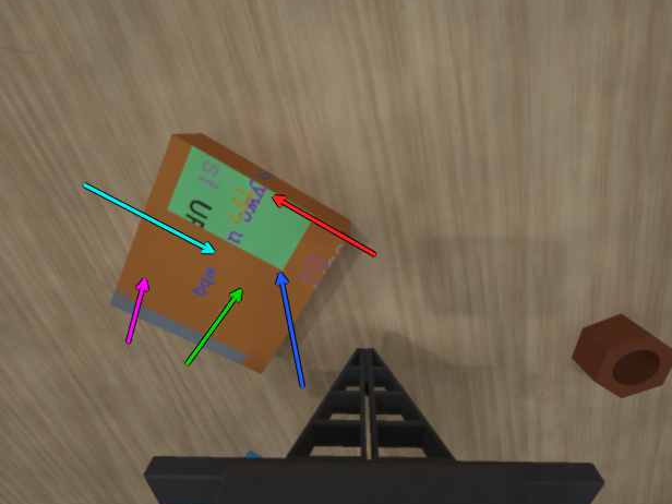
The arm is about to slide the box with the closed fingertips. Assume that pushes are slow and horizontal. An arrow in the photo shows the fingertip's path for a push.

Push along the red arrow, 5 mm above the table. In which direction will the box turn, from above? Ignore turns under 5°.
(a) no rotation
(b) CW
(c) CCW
c
